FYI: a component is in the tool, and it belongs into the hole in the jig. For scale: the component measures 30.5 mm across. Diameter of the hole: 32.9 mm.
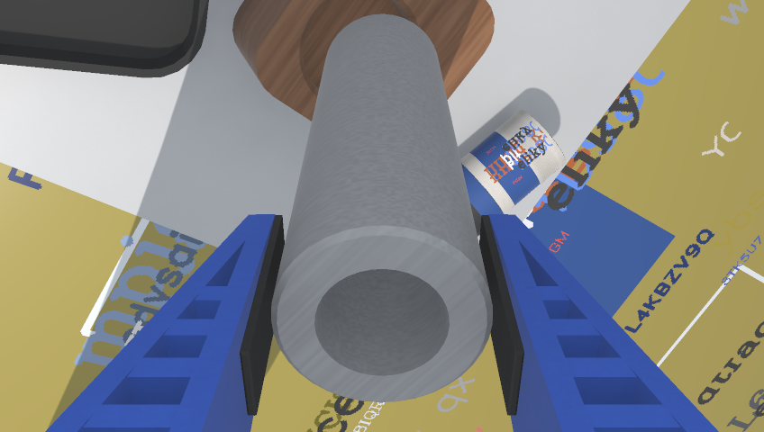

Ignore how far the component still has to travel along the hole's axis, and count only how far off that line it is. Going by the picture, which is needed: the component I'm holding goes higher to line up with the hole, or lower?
higher
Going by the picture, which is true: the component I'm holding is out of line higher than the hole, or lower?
lower
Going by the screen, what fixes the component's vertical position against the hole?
Bring it higher
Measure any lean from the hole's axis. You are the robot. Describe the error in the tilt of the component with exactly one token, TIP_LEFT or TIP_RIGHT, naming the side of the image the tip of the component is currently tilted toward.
TIP_RIGHT
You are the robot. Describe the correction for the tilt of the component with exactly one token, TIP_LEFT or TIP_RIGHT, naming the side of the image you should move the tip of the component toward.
TIP_LEFT
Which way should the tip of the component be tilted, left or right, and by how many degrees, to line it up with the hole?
Left, 21 degrees
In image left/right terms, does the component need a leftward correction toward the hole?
Yes
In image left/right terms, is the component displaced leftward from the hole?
No
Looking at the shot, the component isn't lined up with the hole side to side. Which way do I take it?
Left
